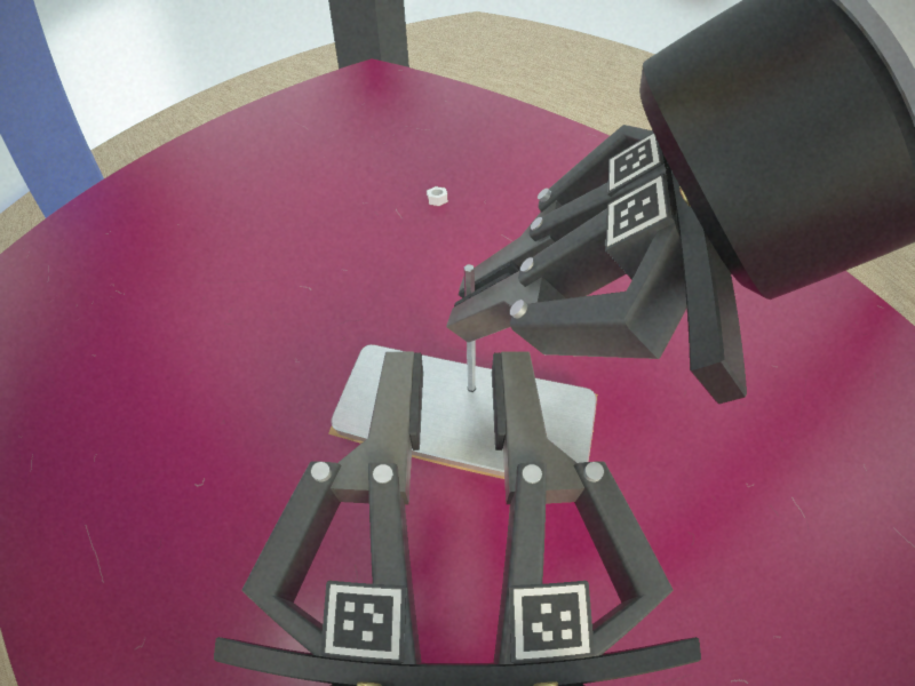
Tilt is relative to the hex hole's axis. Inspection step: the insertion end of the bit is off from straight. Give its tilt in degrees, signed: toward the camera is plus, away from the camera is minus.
2°
